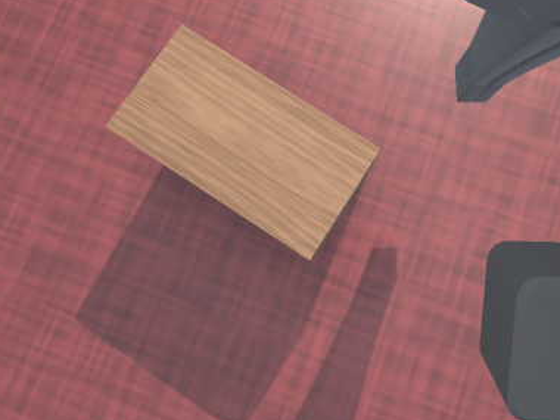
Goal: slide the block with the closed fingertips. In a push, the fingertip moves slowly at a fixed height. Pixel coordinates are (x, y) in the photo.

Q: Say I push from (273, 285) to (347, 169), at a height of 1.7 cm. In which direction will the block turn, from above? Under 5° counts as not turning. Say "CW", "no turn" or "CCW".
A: CCW
